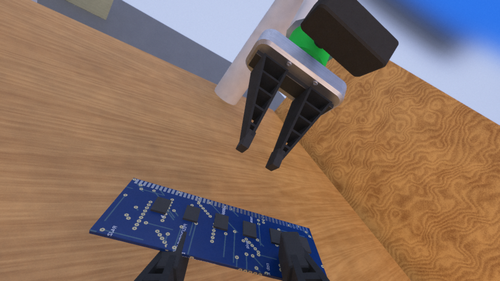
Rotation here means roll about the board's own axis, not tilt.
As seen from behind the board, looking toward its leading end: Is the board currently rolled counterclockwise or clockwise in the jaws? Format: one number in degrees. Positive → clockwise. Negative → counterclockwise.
18
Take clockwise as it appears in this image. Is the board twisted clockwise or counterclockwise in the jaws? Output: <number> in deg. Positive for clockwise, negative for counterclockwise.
18
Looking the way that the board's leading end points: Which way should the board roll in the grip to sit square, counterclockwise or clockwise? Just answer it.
Counterclockwise
